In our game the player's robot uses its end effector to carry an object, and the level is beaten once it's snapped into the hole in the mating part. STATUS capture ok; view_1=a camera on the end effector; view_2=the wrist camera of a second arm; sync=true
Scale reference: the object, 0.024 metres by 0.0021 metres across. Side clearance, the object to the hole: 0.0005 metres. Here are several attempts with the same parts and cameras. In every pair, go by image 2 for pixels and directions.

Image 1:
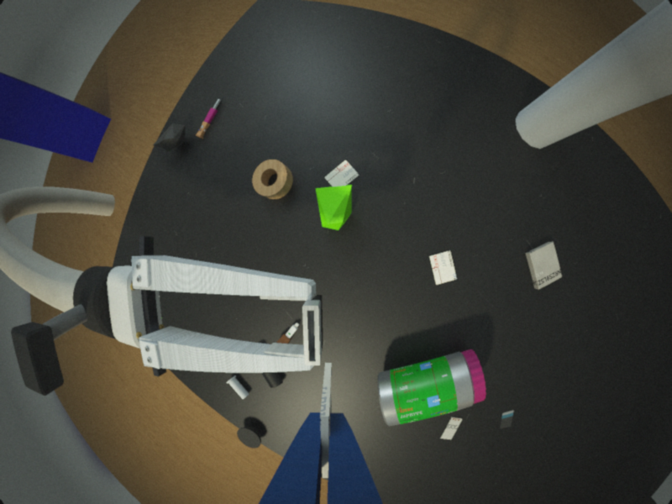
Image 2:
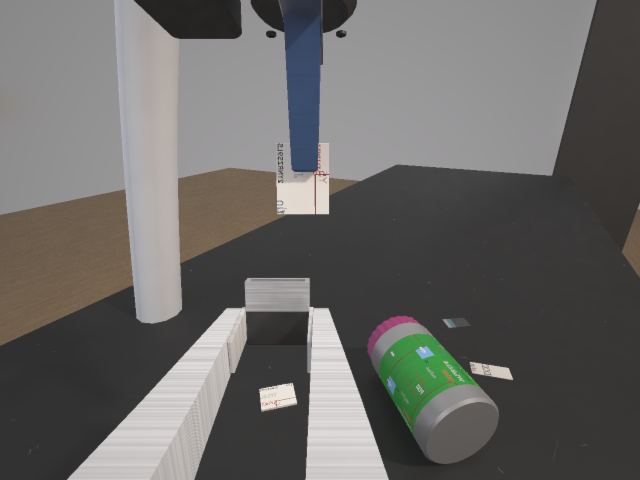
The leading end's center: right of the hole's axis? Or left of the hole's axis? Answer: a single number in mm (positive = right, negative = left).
12.4
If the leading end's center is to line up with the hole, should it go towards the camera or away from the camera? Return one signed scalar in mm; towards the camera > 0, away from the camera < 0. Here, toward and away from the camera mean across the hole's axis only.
7.3
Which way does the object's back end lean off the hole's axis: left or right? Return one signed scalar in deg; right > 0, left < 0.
0
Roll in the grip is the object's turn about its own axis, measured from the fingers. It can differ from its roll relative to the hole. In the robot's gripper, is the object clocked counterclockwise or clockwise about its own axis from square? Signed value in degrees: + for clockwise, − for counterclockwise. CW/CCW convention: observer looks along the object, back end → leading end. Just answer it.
0
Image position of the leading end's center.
[303, 214]
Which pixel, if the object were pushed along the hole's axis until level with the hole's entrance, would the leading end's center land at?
[303, 275]

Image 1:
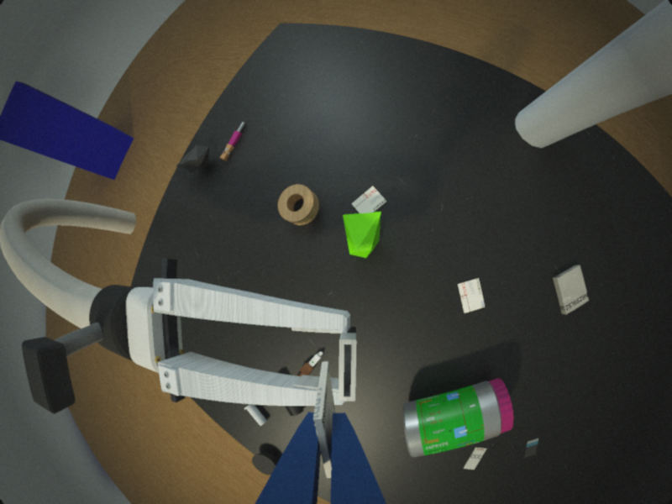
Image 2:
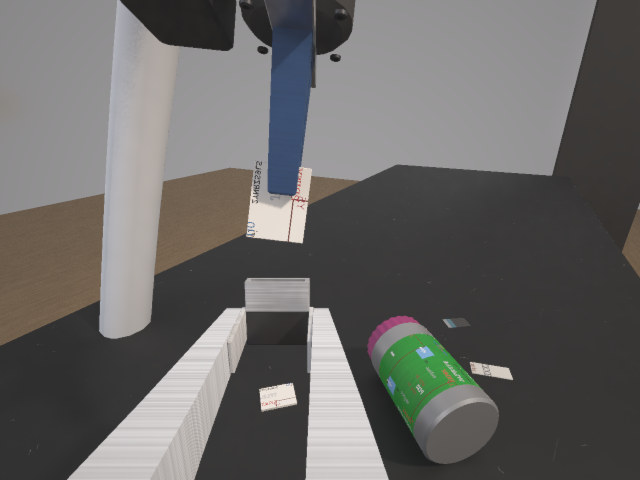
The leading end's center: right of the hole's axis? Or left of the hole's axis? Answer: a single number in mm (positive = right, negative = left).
-0.8
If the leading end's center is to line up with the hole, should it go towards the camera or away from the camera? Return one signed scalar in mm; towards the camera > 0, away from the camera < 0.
-5.8
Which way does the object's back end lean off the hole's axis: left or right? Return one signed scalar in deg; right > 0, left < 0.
8
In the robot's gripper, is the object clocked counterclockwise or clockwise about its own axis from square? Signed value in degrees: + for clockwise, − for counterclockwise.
-7
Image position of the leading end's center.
[274, 239]
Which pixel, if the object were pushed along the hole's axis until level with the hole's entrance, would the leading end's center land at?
[275, 284]
